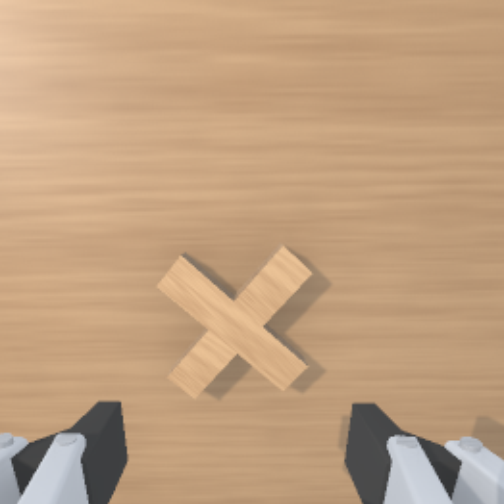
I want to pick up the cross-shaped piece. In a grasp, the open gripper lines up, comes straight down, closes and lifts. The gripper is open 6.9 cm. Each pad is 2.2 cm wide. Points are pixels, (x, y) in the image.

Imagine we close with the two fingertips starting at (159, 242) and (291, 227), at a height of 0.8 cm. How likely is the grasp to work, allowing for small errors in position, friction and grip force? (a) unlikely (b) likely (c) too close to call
a
